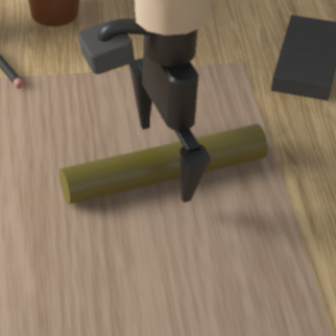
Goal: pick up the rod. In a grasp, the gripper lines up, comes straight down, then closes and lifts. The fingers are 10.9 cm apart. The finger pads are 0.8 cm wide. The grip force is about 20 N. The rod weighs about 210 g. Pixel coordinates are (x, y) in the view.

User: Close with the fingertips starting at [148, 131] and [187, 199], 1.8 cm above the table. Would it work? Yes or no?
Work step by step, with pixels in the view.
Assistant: Way in: clear.
The fingers overlap it by 1.9 cm from their tips.
Width at the pads: 3.6 cm
Once gripped, the pads press on it head-on.
Weight: about 210 g
Center of mass: [164, 163], 0.3 cm horizontally from the middle of where it's gripped
The pads can hold that.
Answer: Yes
